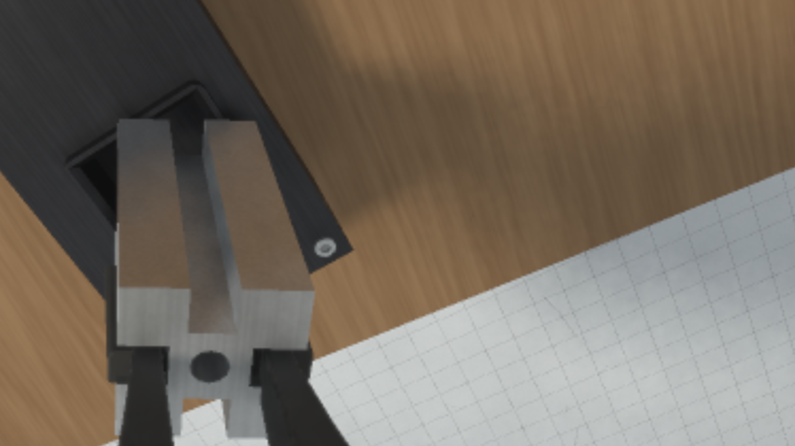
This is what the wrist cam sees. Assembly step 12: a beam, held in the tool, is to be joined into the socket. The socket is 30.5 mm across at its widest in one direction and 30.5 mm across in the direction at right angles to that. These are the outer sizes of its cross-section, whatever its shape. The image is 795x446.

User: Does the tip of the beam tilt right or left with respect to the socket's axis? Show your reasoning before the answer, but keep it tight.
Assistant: Tip at (183, 180)
50 mm back along its center line: (201, 307)
If it were straight, that would be at (215, 305)
The difference has a component of 14.1 px left
At about 5.67 px/mm, that's 14.1 / 5.67 = 2.5 mm
Its tail end leans asin(2.5 / 50) = 3° that way, so its tip points right
Answer: Right
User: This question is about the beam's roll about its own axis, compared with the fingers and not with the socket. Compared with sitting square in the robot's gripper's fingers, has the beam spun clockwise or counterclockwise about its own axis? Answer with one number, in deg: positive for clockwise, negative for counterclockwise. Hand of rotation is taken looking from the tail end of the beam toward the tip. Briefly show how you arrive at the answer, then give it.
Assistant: Across its tip, its midline runs from (117, 179) to (249, 181)
Square in the fingers, that would run from (117, 179) to (249, 181)
So it's rolled about 0°
Answer: 0
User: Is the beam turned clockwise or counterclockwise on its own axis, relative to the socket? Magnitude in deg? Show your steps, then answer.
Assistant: Across its tip, its midline runs from (117, 179) to (249, 181)
Matched to the socket, that would run from (128, 212) to (240, 147)
So it's rolled about 34° clockwise
Answer: 34 degrees clockwise
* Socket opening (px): (171, 185)
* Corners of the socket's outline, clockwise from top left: (79, 170), (194, 99), (261, 200), (151, 264)
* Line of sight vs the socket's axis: 27 degrees
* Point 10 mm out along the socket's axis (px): (176, 206)
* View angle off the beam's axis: 27 degrees
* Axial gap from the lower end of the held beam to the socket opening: 1.0 mm
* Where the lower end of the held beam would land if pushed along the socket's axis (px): (182, 178)
